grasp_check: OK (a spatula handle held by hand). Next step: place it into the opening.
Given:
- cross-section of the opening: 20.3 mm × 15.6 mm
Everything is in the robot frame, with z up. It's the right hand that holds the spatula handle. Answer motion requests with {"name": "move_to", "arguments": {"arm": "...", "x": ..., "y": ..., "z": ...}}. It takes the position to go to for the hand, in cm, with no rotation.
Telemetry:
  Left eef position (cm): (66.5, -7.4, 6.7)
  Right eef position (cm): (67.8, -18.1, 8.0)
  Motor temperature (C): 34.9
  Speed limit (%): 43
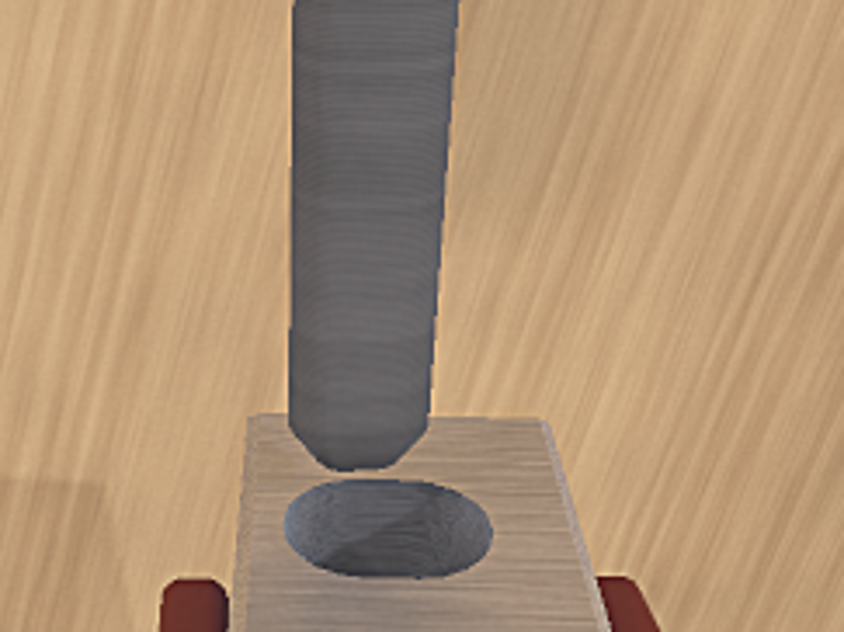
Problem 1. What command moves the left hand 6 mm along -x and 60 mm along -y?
{"name": "move_to", "arguments": {"arm": "left", "x": 65.9, "y": -13.4, "z": 6.7}}
